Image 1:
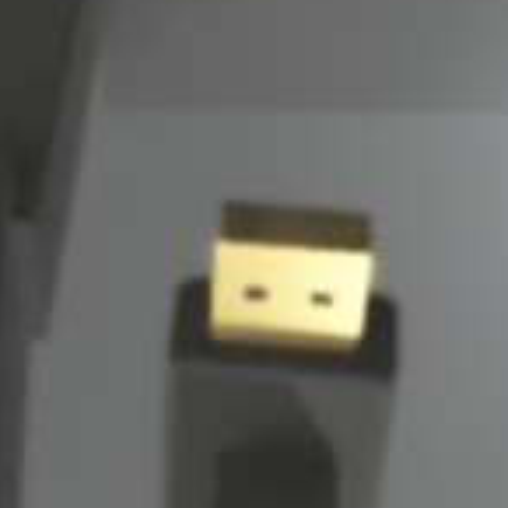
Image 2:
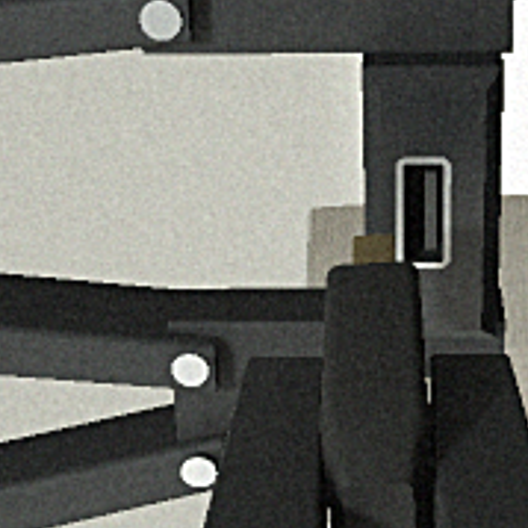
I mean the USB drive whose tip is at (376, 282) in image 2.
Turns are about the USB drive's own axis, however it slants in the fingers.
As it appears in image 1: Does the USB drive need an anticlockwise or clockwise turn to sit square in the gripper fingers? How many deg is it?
Anticlockwise, 2°
